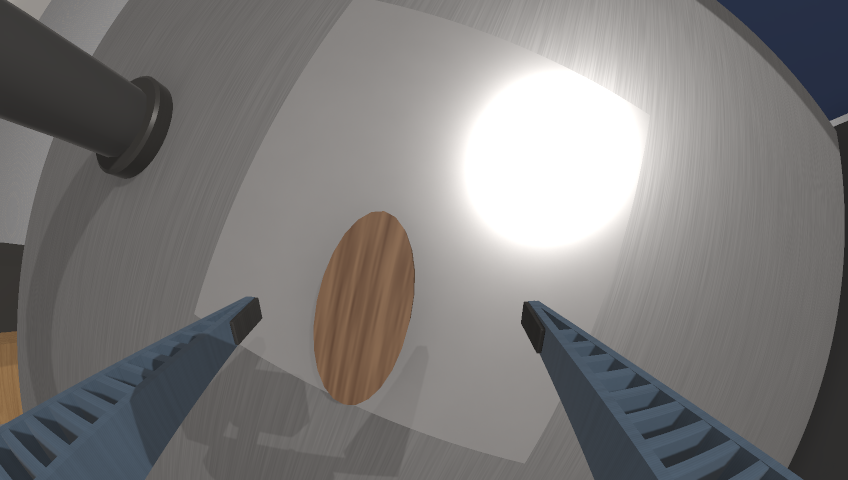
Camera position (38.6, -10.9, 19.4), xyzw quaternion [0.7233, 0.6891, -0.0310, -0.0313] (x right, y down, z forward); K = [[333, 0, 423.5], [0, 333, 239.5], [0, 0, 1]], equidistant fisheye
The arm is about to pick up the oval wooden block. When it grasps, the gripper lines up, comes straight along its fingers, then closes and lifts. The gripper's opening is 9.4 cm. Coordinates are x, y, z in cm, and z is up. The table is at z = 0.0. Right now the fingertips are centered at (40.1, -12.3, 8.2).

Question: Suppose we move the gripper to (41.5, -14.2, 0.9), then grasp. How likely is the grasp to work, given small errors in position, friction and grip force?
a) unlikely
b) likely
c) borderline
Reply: b
